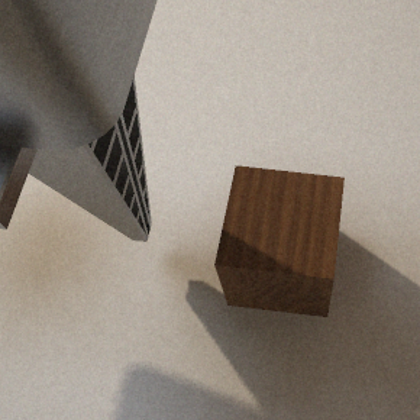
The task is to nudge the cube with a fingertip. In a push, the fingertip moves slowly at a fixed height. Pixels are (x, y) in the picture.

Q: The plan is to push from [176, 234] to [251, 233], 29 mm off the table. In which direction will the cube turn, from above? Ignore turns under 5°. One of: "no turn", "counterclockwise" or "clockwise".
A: no turn
